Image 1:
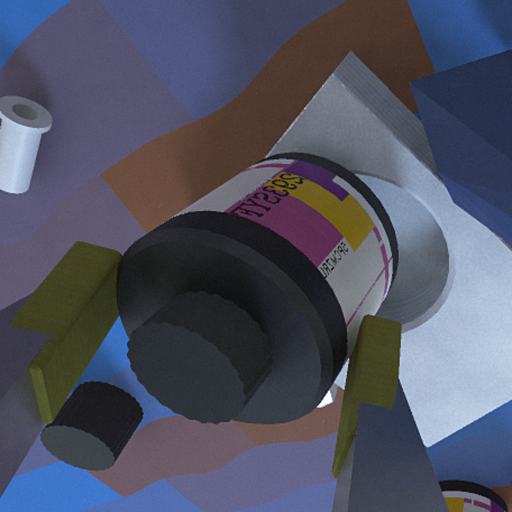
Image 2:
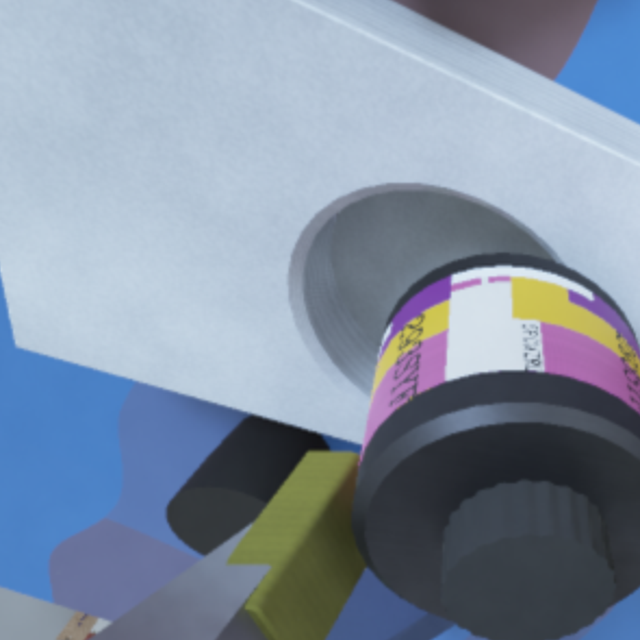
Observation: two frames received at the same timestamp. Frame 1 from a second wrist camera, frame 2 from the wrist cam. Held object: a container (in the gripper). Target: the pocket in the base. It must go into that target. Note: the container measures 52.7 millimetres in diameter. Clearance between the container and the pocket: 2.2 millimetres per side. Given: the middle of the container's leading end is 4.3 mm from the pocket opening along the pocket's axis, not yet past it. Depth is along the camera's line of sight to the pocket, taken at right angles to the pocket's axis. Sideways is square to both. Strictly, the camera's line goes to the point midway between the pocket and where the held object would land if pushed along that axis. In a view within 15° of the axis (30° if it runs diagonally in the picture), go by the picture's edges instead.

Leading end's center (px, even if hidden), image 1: (315, 240)
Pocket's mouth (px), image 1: (358, 263)
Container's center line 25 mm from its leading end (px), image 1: (276, 281)
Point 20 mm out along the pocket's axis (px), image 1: (344, 301)
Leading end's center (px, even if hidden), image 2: (518, 367)
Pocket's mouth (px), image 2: (449, 332)
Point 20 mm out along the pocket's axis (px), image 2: (427, 384)
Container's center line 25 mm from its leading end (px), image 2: (522, 437)
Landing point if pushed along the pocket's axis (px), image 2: (521, 356)
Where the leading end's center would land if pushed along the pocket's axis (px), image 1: (319, 232)
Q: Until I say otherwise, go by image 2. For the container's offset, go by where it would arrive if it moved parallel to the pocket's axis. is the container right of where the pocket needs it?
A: yes
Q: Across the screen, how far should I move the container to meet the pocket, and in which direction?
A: 15 mm to the left
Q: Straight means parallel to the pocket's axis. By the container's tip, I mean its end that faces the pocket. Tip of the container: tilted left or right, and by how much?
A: Left by 9.4°
